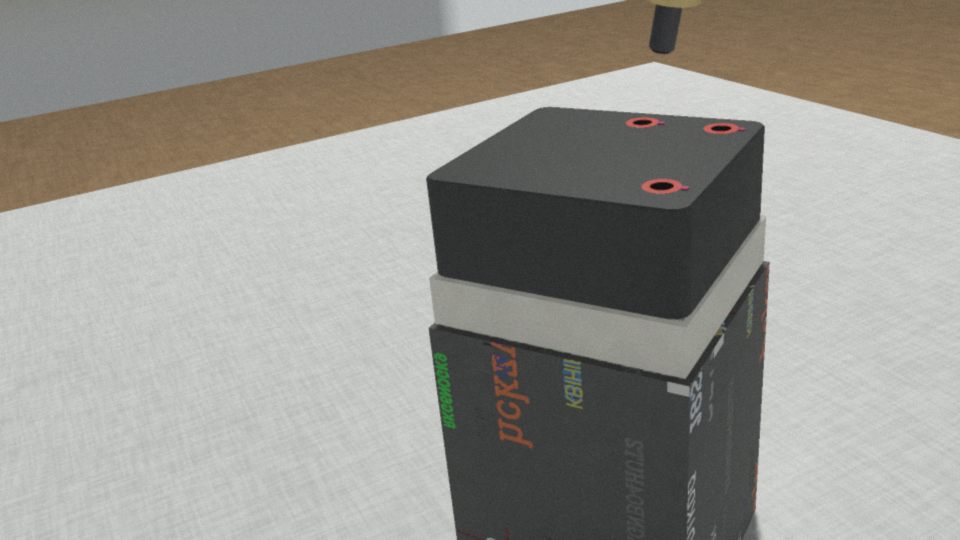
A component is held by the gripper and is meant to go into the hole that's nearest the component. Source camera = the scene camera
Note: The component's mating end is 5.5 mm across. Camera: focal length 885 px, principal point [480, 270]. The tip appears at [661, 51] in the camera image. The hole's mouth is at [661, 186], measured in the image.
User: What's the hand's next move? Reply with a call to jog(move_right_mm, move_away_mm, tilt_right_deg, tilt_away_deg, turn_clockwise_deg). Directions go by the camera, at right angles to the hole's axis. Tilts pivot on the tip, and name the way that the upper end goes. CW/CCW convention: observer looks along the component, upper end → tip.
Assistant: jog(0.1, 11.3, -10, 5, 0)

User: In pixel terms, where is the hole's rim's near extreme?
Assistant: [661, 190]

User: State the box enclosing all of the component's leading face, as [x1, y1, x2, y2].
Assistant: [651, 48, 670, 54]

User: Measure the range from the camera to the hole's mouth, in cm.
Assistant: 21.6 cm

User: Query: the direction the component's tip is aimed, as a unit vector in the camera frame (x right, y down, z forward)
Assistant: [-0.06, 0.84, 0.54]

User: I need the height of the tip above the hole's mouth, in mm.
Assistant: 35

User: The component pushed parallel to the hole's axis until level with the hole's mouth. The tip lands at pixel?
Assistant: [661, 204]

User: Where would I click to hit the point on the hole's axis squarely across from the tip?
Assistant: [661, 39]
